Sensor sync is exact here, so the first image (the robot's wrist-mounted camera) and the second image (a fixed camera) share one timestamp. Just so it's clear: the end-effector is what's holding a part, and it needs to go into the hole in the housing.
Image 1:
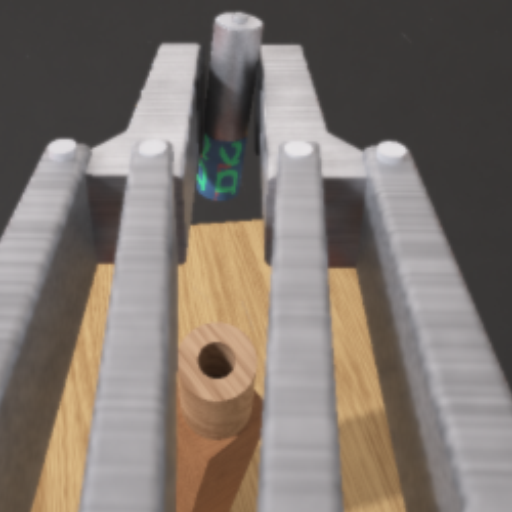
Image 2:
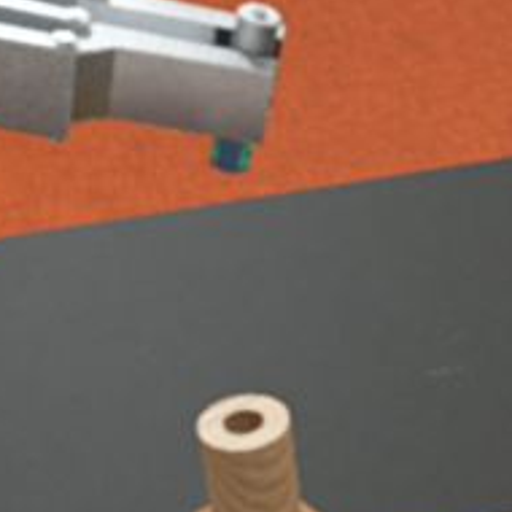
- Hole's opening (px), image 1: (216, 360)
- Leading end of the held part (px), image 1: (217, 189)
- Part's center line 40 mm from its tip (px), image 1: (237, 38)
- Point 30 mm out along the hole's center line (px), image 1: (217, 316)
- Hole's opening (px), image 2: (243, 422)
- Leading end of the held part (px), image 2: (229, 163)
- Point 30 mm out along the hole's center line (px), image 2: (230, 335)
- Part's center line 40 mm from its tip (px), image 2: (256, 28)
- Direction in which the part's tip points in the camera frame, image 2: [-0.21, 0.76, 0.61]
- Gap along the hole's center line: 83 mm
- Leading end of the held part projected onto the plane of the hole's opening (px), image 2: (264, 420)
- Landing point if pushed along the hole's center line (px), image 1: (216, 342)

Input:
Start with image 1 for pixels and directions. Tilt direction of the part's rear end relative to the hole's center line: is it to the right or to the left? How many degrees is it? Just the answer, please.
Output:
Right, 6 degrees

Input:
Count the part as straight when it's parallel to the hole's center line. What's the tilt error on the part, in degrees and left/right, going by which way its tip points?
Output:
6° left

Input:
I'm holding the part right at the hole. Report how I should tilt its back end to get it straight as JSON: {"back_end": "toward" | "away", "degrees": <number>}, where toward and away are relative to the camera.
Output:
{"back_end": "toward", "degrees": 17}

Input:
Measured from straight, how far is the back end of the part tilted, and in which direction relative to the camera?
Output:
17°, away from the camera

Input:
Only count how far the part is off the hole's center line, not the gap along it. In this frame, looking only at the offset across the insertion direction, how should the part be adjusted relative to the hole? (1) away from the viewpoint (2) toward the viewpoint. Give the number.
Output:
2

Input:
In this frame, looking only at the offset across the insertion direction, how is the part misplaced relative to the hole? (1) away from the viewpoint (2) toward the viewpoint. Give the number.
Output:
1
